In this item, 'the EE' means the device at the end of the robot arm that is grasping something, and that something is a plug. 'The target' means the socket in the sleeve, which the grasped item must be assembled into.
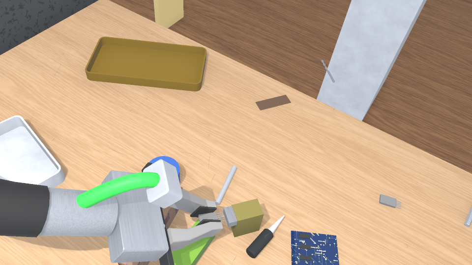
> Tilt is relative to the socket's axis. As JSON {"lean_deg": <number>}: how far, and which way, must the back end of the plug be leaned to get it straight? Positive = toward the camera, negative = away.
{"lean_deg": -10}
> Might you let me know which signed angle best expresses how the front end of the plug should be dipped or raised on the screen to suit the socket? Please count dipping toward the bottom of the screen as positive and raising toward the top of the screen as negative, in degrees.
-5°
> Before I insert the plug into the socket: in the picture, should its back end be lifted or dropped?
Dropped
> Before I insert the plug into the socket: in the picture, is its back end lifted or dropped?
Lifted
